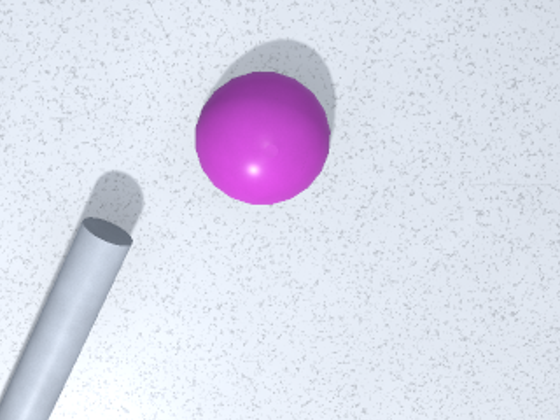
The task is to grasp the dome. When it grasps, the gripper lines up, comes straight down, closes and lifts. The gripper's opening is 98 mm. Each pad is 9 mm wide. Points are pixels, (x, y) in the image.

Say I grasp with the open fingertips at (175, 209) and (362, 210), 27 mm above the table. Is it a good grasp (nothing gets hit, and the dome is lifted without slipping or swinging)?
No.
